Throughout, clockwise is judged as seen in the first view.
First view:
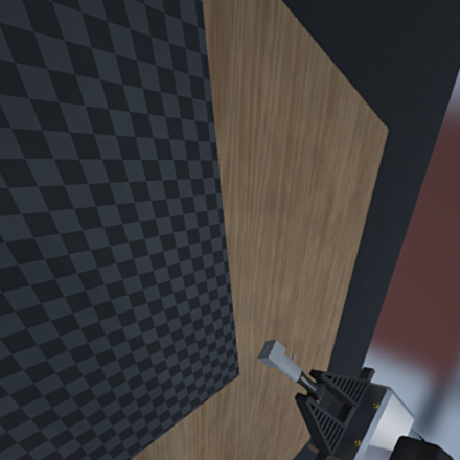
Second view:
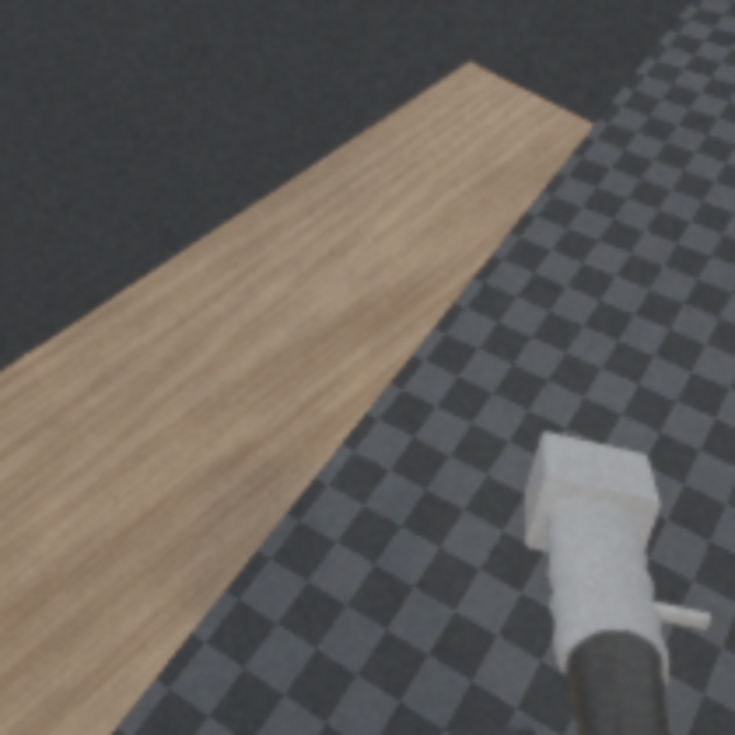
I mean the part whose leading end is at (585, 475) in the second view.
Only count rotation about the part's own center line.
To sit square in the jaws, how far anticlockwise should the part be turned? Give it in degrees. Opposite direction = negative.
-14
